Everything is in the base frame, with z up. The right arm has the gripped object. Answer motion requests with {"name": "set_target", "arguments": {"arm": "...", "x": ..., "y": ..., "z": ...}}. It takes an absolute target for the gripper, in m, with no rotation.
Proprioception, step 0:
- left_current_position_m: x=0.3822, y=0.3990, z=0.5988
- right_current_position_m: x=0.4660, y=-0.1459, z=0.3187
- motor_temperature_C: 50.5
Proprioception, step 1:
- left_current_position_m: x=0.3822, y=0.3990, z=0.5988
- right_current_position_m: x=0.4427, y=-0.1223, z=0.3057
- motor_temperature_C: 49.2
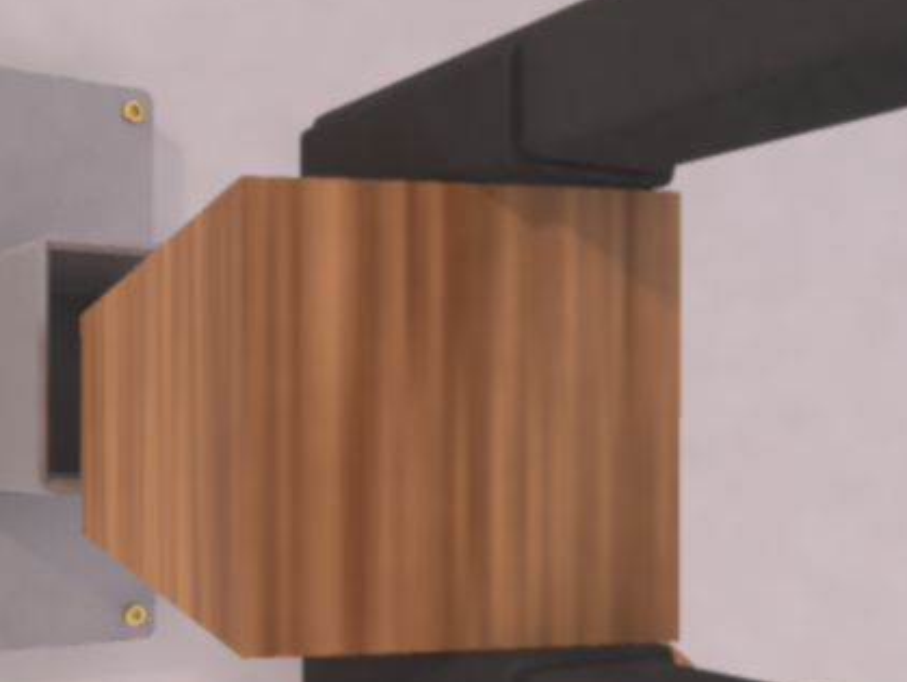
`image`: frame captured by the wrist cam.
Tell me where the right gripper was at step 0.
x=0.4660, y=-0.1459, z=0.3187

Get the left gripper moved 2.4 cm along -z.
{"name": "set_target", "arguments": {"arm": "left", "x": 0.3822, "y": 0.3990, "z": 0.5748}}
